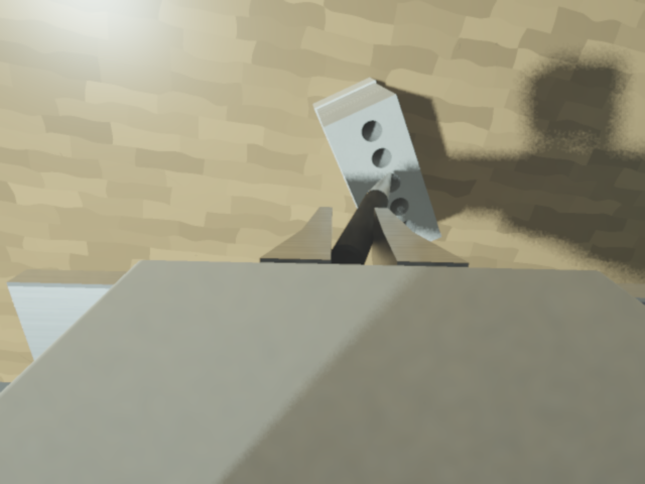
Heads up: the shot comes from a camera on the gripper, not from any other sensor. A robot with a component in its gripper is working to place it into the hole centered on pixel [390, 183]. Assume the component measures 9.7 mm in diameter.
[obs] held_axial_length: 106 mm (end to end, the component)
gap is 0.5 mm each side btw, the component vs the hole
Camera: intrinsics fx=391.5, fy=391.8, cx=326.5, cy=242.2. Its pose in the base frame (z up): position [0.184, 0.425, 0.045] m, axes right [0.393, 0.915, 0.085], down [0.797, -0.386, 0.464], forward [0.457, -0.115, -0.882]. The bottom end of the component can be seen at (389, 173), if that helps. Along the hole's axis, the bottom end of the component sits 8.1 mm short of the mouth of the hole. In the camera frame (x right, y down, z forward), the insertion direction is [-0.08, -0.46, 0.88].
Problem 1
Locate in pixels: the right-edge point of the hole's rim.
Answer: (400, 183)
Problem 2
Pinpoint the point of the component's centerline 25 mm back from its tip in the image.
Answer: (383, 185)
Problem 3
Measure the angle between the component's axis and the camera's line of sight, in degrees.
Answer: 14
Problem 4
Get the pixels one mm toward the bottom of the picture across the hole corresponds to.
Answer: 1.8
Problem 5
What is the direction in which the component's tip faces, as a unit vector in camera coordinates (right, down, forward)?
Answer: [0.25, -0.38, 0.89]
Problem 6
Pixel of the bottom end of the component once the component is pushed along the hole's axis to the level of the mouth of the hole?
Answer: (386, 168)
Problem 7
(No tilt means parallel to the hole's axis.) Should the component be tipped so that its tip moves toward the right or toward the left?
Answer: Its tip should move toward the left.
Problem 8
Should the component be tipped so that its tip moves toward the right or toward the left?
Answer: Its tip should move toward the left.
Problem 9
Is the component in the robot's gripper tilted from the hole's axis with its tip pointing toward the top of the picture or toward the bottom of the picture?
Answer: down
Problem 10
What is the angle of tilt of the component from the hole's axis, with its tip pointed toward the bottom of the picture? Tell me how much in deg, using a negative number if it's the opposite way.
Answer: 5
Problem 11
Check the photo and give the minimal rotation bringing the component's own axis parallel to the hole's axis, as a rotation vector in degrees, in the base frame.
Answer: [-16, 12, 0]
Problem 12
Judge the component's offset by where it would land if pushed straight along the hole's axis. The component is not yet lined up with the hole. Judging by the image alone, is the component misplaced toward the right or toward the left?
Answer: Toward the left
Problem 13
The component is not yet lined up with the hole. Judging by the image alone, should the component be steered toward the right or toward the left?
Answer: Toward the right
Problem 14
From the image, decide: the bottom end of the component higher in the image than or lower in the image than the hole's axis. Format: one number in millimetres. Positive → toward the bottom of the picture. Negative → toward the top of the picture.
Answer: -8.0
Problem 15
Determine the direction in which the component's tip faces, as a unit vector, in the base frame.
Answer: [0.21, 0.27, -0.94]
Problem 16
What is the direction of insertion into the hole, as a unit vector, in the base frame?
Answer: [0.00, 0.00, -1.00]
